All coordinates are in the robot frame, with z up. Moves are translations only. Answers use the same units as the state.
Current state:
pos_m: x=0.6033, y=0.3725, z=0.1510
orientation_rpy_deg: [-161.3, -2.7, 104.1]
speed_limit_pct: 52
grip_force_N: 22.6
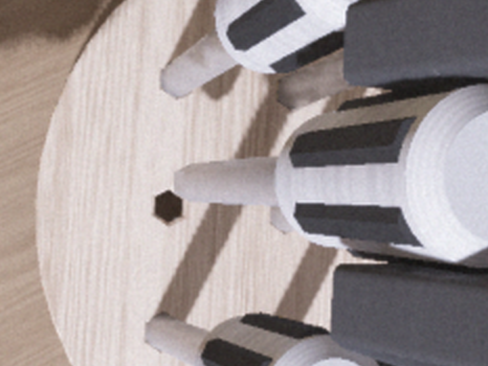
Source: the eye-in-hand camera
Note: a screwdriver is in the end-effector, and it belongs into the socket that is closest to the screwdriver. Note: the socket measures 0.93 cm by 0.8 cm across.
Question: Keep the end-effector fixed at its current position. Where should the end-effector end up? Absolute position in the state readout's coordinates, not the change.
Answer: x=0.6033, y=0.3725, z=0.1510
